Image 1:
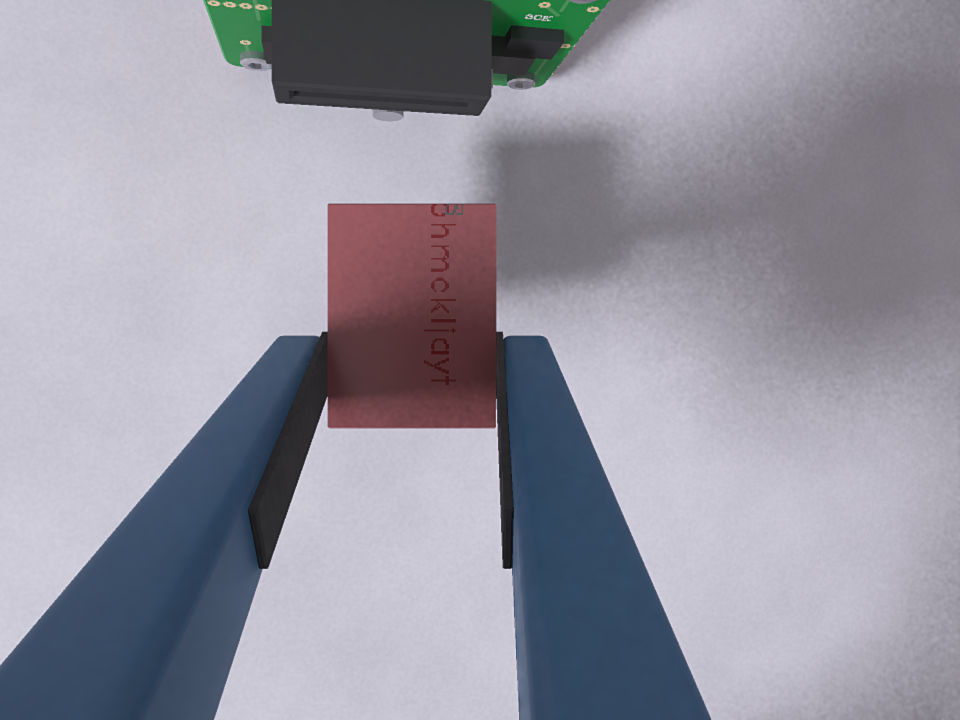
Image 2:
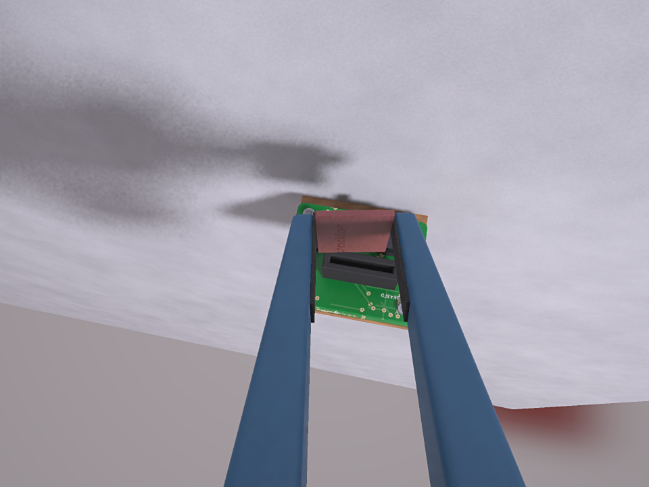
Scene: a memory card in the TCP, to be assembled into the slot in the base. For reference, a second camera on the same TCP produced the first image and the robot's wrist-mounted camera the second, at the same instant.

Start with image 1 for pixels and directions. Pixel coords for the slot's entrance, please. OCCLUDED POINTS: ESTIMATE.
(382, 101)

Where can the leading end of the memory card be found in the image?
(412, 204)

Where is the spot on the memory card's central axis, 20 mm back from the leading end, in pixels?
(412, 344)

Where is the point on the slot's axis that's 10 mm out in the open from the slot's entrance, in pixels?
(382, 171)

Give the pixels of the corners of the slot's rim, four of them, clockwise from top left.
(292, 92), (470, 103), (466, 110), (293, 99)

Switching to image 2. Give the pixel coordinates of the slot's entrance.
(361, 264)

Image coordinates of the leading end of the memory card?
(351, 249)

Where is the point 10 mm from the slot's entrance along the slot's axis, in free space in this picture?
(362, 255)

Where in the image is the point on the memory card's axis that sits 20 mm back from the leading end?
(353, 228)

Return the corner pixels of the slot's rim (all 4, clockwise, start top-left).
(330, 255), (393, 265), (392, 273), (329, 262)

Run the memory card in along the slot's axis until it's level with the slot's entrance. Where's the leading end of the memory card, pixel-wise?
(350, 262)

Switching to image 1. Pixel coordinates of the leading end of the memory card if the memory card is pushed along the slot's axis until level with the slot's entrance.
(412, 103)

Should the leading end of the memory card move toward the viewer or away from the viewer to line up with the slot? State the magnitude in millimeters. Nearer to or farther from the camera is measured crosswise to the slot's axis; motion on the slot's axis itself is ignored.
Toward, 0.2 mm

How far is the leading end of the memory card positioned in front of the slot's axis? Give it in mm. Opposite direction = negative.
-0.2

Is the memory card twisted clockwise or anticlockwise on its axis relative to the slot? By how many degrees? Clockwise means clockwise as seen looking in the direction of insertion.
Anticlockwise, 11 deg

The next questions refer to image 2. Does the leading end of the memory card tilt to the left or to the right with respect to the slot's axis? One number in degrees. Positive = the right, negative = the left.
0
